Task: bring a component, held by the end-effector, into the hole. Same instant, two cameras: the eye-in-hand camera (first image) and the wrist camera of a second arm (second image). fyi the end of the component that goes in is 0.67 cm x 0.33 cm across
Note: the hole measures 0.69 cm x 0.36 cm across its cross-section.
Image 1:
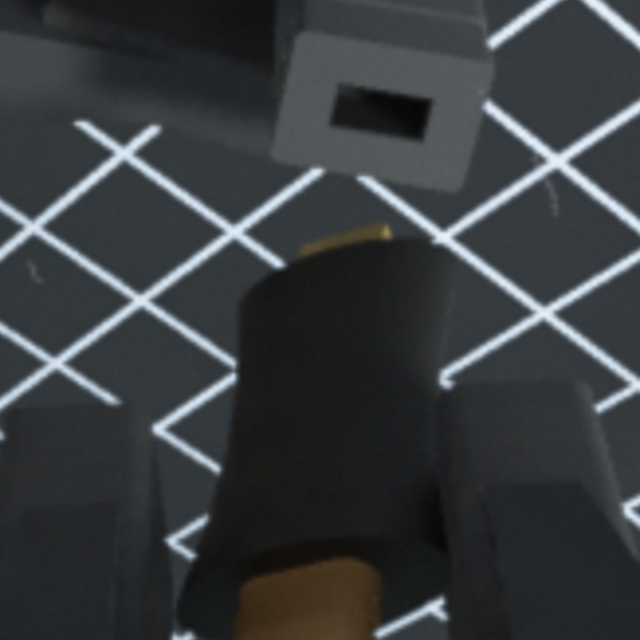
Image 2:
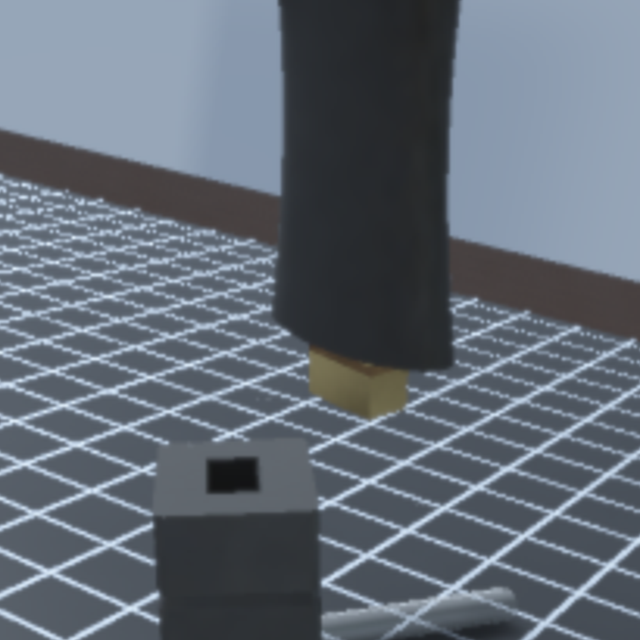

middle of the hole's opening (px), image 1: [380, 113]
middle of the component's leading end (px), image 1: [351, 250]
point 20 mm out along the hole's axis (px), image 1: [391, 267]
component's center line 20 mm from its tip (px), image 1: [330, 423]
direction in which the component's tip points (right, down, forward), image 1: [0.18, -0.49, 0.85]
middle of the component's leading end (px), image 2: [357, 401]
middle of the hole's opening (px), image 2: [233, 474]
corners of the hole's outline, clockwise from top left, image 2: [208, 459], [256, 457], [259, 491], [208, 493]
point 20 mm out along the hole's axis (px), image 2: [221, 203]
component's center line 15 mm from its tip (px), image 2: [360, 195]
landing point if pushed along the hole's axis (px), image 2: [357, 471]
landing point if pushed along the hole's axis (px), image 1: [350, 210]
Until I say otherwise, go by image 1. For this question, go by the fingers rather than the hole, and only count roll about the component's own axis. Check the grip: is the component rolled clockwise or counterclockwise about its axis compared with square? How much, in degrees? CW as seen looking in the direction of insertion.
21 deg counterclockwise
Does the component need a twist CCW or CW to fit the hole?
It needs a 35° twist CW.
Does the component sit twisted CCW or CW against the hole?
It sits twisted 35° CCW.
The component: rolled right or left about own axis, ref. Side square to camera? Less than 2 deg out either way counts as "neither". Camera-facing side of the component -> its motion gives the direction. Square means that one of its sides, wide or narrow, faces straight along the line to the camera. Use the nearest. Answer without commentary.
left
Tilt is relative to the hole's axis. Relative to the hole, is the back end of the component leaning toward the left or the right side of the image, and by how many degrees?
Toward the left side, 5 degrees
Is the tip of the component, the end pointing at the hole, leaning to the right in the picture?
Yes
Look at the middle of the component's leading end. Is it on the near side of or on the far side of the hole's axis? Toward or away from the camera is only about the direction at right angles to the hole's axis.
far side
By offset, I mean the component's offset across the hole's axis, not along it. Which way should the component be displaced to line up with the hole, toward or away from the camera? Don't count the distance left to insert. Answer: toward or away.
toward
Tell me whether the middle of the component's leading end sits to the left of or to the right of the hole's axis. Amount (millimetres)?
2.6 mm left
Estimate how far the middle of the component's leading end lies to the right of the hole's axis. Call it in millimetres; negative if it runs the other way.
-2.6
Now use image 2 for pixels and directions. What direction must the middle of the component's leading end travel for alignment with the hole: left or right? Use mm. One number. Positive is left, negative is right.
8.9
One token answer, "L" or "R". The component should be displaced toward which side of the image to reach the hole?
L
